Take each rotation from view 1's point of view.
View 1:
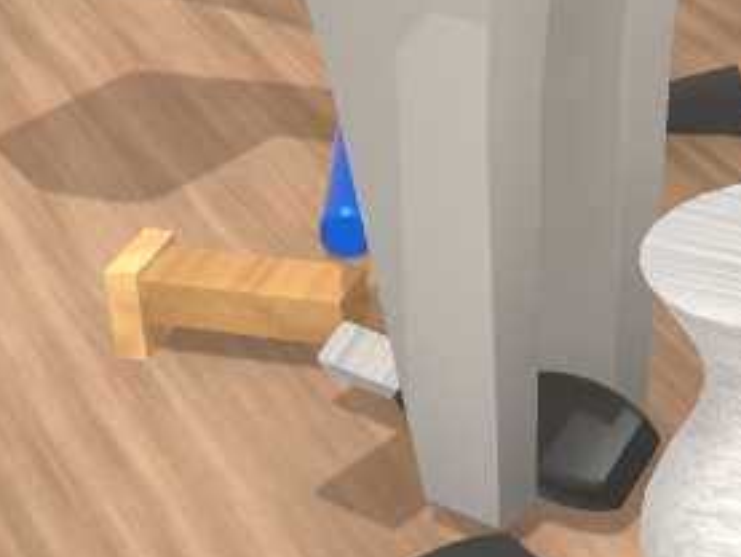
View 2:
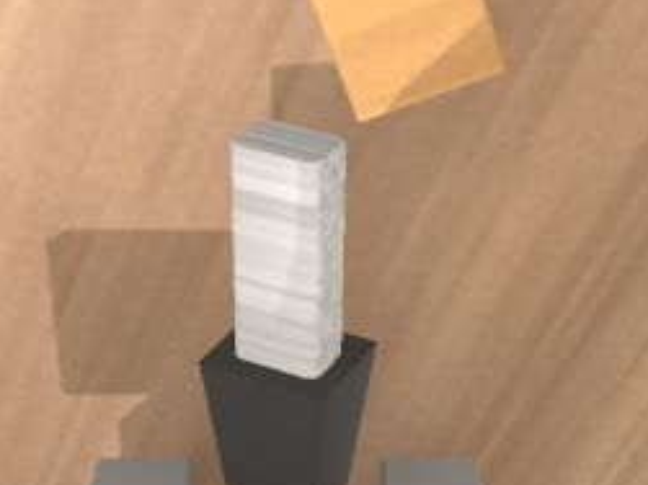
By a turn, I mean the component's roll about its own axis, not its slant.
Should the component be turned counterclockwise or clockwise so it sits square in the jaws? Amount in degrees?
clockwise, 29°
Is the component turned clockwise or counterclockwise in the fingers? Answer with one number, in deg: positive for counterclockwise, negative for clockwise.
29
